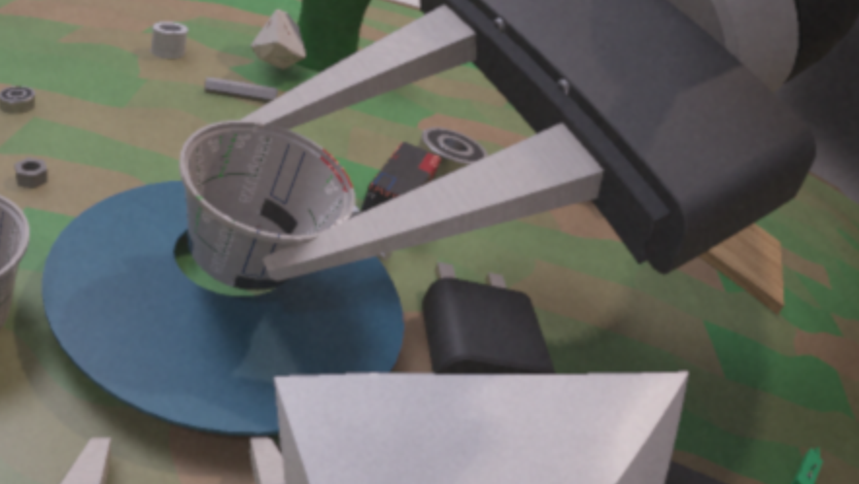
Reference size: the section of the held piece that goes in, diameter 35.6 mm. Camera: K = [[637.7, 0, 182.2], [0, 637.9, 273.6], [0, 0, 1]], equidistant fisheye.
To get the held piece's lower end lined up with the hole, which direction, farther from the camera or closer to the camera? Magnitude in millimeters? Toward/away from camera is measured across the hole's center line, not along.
farther, 10.6 mm
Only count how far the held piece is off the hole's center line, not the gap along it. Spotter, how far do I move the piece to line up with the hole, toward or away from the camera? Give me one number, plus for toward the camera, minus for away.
-10.6 mm
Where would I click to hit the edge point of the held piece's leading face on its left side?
(189, 232)
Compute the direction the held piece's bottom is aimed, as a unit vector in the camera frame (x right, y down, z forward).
[-0.18, 0.66, 0.73]
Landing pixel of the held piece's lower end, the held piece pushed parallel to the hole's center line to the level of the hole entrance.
(237, 277)
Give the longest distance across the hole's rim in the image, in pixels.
117 px
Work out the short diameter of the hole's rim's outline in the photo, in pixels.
73 px
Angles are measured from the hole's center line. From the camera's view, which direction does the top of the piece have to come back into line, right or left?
Left
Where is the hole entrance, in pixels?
(231, 255)
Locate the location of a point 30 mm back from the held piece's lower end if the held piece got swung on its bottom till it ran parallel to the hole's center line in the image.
(260, 166)
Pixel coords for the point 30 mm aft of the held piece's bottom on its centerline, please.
(268, 175)
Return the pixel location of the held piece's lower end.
(243, 247)
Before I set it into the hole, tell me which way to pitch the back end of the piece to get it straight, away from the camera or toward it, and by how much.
Away from the camera by 6°
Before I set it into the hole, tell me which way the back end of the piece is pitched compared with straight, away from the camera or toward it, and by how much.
Toward the camera by 6°
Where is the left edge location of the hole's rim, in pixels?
(174, 244)
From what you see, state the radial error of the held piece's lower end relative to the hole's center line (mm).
11.1 mm
